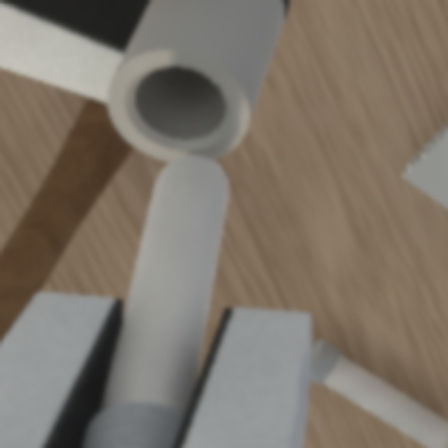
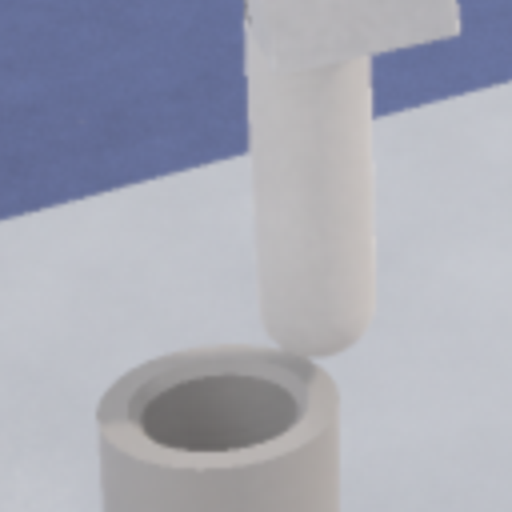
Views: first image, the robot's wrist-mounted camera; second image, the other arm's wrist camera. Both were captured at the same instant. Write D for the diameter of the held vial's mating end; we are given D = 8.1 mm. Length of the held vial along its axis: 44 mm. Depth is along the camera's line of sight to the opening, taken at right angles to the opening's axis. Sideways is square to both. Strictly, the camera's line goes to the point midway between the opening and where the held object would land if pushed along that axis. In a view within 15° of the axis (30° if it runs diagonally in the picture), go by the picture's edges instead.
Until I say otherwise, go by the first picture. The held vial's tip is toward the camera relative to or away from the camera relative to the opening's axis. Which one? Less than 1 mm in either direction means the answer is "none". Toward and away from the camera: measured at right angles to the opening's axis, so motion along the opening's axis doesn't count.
away
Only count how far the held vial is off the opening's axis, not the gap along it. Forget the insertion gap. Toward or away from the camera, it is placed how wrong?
Too far away from the camera
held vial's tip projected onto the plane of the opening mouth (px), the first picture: (199, 160)
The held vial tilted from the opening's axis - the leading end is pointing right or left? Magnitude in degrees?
left, 6 degrees
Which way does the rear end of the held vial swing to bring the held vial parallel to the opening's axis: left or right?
left
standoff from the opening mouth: 1.5 mm
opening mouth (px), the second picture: (219, 403)
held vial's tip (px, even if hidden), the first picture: (196, 168)
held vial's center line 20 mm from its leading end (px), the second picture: (309, 79)
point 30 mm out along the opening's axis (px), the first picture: (98, 298)
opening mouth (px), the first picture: (178, 108)
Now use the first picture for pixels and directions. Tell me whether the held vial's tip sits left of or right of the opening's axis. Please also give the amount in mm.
right, 4.3 mm
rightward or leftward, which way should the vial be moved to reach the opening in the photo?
leftward
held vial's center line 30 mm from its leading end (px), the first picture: (155, 369)
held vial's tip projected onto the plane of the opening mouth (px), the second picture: (319, 371)
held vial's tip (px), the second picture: (318, 352)
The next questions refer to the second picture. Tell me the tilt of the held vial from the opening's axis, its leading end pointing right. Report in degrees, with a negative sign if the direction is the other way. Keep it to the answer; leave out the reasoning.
1
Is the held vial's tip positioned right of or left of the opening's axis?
right
